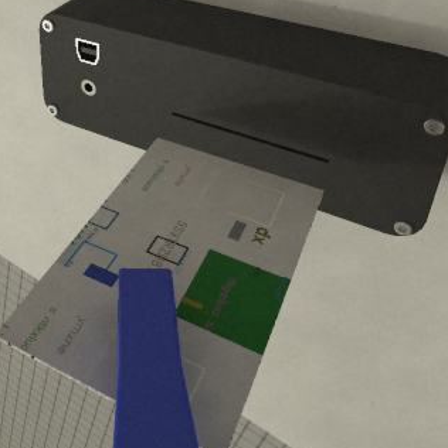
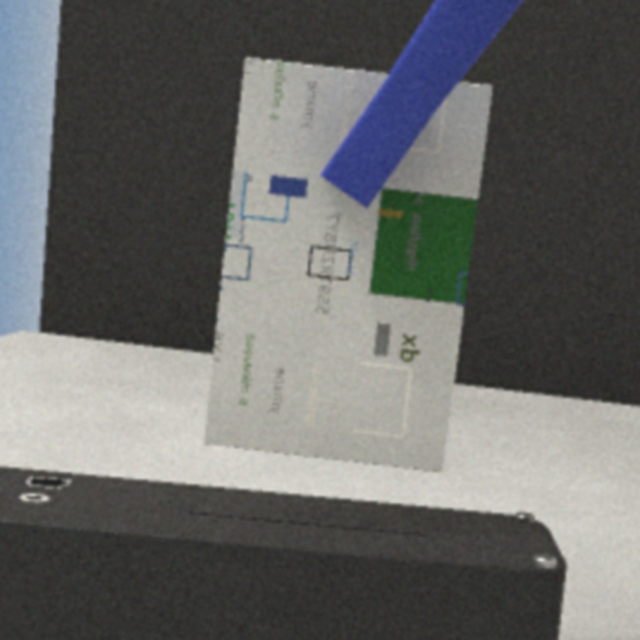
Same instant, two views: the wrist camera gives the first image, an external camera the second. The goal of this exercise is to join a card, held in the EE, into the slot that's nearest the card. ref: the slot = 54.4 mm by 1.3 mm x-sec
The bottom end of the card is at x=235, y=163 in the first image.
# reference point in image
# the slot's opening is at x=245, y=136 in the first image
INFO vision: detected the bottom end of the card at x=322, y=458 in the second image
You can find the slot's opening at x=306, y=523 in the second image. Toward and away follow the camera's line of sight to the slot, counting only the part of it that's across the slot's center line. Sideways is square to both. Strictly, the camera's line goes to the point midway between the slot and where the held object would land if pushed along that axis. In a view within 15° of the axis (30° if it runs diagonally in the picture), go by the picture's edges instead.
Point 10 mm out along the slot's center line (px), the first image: x=234, y=151
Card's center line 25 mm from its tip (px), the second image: x=335, y=348
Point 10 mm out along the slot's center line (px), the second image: x=310, y=480
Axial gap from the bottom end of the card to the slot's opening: 0.015 m
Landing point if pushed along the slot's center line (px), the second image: x=316, y=524
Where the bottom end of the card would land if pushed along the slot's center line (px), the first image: x=252, y=138
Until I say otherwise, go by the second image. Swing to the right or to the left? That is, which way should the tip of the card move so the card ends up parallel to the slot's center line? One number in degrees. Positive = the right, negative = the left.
+1
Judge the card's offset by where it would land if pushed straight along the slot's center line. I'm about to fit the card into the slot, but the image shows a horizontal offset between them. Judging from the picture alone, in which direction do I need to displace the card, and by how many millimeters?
Left, 2 mm.
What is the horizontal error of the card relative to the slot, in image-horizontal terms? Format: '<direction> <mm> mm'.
right 2 mm
